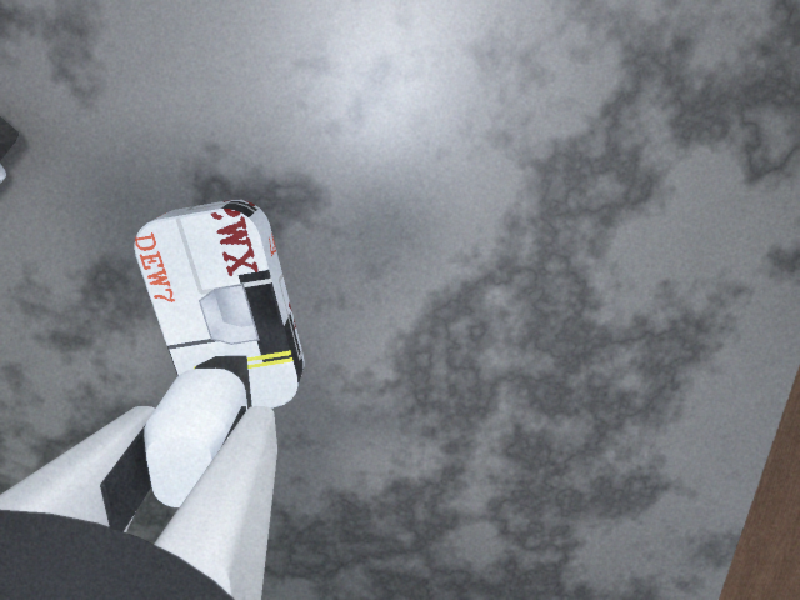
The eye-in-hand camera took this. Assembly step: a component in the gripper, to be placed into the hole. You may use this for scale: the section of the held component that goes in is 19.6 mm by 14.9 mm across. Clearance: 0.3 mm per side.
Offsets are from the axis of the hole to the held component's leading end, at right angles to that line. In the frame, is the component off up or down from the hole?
down
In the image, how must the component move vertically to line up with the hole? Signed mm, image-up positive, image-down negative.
+8 mm
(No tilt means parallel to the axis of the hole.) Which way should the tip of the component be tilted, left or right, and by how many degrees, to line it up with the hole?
Right, 2 degrees
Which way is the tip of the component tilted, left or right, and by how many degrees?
Left, 2 degrees
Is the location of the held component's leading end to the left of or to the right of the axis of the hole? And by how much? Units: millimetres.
right, 7 mm
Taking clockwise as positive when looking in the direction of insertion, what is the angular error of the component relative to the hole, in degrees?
10°
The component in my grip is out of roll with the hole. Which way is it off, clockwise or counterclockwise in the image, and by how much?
Clockwise, by 10°.
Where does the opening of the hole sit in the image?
(228, 316)
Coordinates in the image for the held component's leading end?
(224, 385)
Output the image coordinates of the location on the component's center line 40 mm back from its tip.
(182, 470)
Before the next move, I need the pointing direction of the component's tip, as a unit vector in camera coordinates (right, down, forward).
[-0.05, -0.35, 0.94]
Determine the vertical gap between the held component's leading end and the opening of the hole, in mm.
34 mm
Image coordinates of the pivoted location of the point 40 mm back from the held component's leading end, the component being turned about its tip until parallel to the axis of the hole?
(176, 471)
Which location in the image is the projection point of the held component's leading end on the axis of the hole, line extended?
(196, 361)
